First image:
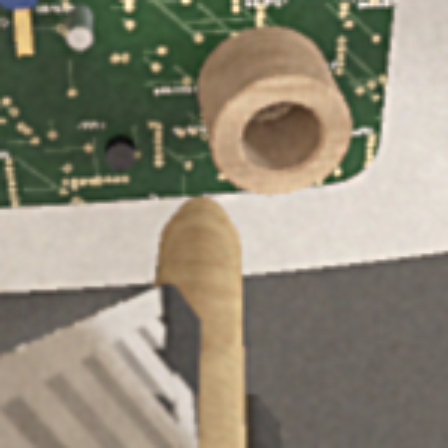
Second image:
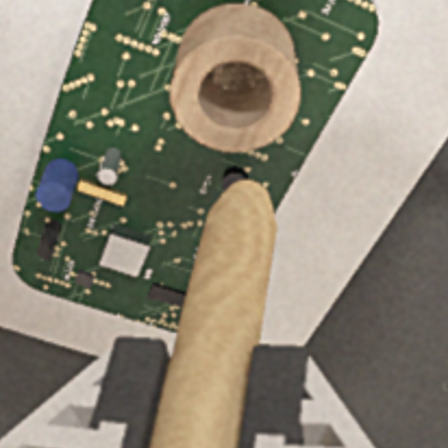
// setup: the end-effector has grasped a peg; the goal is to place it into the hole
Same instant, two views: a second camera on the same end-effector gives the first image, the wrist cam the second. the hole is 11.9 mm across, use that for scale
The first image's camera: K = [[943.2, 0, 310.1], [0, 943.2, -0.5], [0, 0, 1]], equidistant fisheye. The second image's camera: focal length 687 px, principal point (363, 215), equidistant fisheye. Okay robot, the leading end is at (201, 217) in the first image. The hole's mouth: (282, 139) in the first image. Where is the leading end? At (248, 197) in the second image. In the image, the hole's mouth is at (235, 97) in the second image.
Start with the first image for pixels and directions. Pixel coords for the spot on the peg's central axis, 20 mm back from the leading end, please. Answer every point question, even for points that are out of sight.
(196, 304)

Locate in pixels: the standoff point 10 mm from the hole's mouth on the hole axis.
(296, 179)

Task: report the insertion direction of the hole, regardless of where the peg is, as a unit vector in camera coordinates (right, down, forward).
[-0.22, -0.42, 0.88]

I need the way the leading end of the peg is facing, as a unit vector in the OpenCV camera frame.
[-0.07, -0.33, 0.94]

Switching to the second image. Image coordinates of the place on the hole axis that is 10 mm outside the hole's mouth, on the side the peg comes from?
(234, 128)

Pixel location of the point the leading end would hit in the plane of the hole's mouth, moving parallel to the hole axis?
(247, 174)

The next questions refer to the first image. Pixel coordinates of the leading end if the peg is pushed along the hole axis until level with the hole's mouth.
(195, 189)

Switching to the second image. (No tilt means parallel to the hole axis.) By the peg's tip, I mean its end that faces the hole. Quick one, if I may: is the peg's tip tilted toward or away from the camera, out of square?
Toward

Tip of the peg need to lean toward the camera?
No

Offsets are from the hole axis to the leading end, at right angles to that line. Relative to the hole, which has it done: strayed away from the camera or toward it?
away

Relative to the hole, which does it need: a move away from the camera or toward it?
toward

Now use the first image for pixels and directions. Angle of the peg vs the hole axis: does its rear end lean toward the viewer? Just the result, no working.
yes

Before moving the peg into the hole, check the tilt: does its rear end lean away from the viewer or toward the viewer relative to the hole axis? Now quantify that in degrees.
toward, 7.9°
